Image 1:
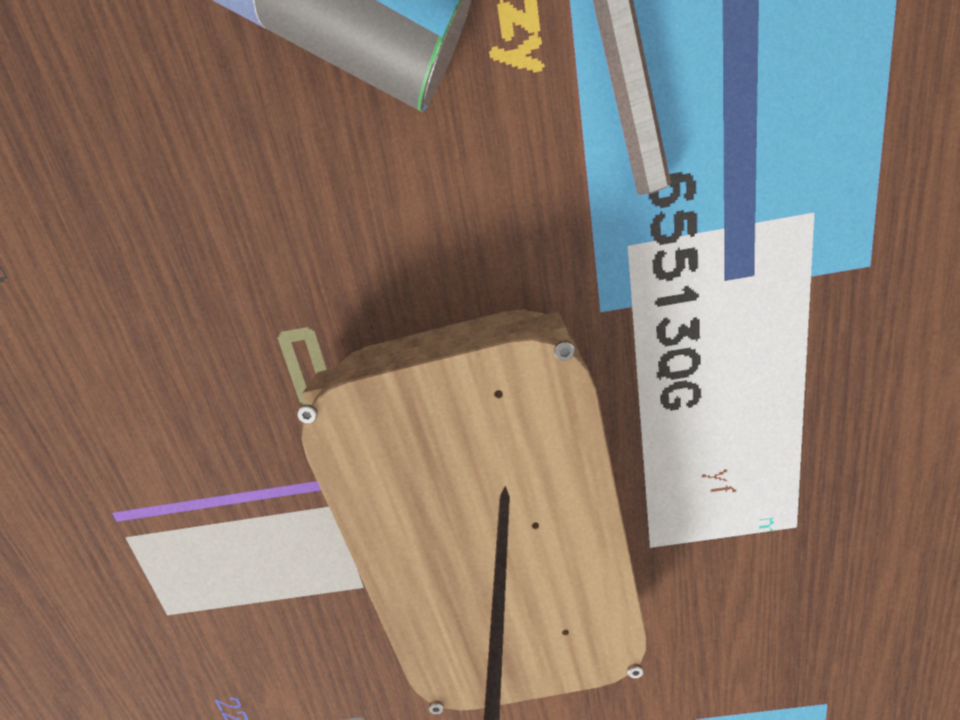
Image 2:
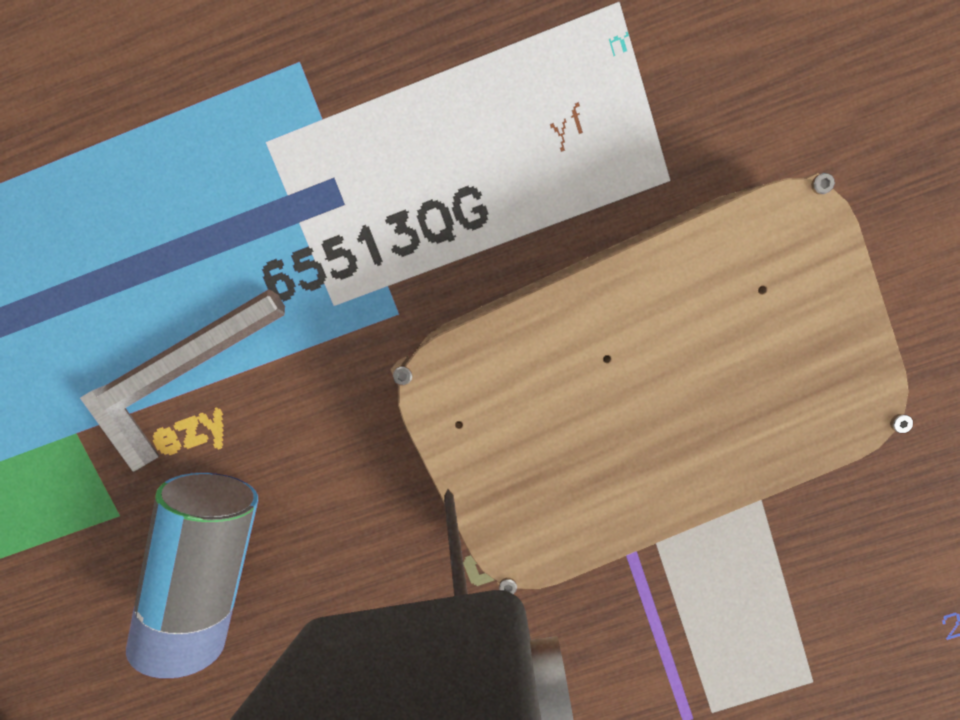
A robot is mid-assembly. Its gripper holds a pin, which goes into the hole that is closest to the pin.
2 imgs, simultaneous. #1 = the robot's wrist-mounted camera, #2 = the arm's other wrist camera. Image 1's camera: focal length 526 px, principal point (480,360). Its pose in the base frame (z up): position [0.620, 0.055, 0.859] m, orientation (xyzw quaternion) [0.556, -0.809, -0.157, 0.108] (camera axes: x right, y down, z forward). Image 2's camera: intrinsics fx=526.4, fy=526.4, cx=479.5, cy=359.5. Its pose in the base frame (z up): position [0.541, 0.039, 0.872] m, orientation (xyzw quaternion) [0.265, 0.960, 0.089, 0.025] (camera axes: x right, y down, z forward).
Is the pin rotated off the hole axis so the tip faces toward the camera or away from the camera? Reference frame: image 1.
Toward
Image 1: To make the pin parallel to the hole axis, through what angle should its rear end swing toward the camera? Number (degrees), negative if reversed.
5.7
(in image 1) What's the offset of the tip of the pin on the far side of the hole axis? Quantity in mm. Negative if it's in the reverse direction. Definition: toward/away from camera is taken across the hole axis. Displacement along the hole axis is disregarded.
-0.5
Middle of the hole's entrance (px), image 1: (498,394)
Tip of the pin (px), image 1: (505,486)
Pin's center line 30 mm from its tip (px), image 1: (495,650)
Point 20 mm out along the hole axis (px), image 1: (501,436)
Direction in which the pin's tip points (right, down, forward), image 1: [0.08, -0.47, 0.88]
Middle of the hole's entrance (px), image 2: (458,425)
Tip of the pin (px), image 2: (447,489)
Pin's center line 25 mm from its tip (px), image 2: (458,576)
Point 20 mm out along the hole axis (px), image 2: (455,453)
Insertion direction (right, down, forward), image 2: [0.00, -0.18, 0.98]
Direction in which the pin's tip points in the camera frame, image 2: [-0.12, -0.24, 0.96]
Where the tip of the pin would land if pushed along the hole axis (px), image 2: (456,425)
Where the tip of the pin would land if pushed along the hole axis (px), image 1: (498,392)
